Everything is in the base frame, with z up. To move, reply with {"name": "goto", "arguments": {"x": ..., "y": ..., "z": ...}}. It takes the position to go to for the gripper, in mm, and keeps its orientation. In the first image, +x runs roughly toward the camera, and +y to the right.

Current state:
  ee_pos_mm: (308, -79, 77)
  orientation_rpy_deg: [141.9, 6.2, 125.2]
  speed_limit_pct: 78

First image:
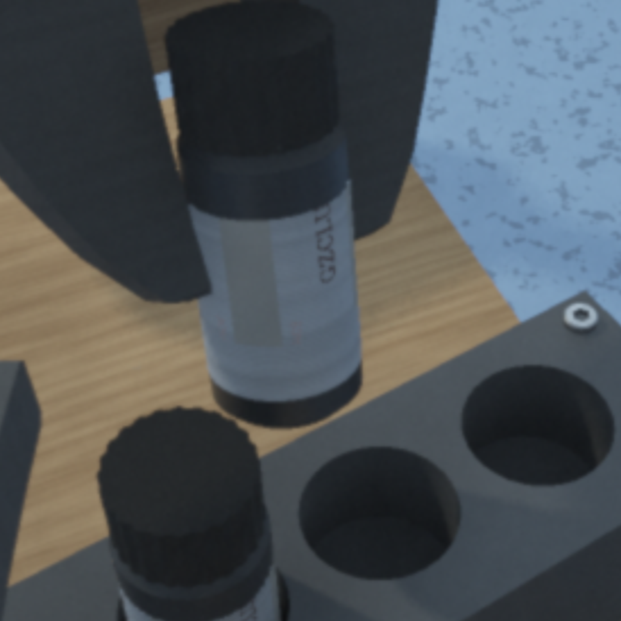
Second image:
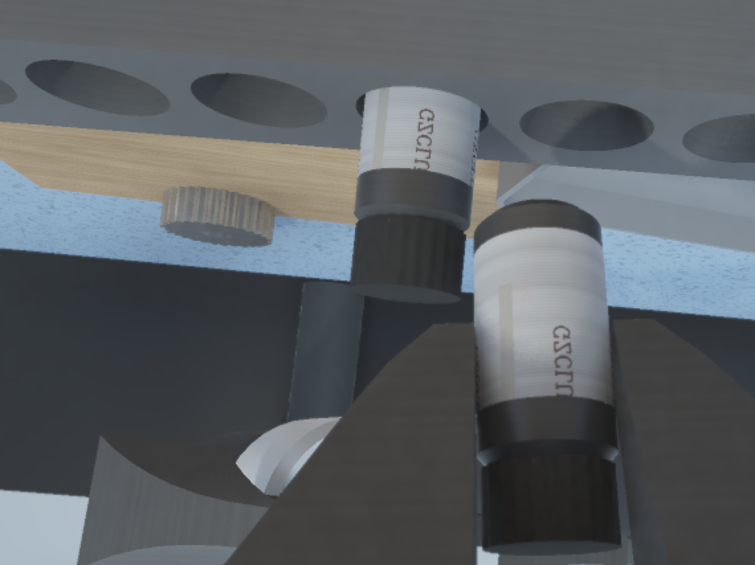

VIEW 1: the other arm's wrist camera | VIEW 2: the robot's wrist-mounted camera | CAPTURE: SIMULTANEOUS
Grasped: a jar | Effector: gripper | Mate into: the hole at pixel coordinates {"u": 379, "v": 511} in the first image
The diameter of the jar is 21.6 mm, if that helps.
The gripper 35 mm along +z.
{"name": "goto", "arguments": {"x": 308, "y": -79, "z": 112}}
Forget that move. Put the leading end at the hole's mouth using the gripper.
{"name": "goto", "arguments": {"x": 313, "y": -66, "z": 55}}
